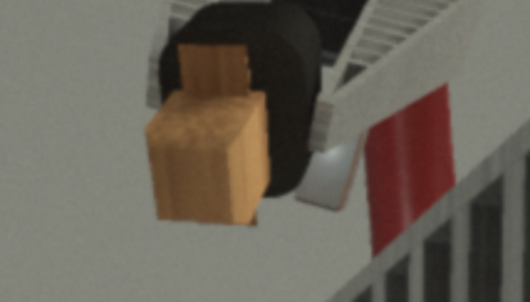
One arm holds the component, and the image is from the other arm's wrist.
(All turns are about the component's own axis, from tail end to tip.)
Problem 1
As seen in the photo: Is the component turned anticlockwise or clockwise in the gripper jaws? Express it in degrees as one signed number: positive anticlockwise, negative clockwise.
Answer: 12

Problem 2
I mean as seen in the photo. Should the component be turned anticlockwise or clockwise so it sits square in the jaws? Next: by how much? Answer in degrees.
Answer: 12° clockwise

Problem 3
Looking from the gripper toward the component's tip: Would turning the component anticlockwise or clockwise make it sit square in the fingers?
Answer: anticlockwise
